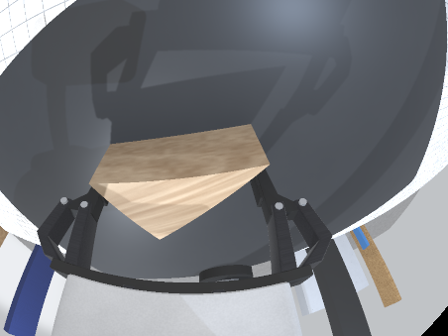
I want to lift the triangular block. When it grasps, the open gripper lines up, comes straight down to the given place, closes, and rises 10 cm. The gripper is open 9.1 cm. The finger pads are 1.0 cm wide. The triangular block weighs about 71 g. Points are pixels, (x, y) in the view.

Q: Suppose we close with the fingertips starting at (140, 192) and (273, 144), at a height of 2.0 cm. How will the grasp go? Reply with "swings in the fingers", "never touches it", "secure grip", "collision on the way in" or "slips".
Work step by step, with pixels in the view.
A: Way in: a finger hits the triangular block at (137, 218).
Answer: collision on the way in
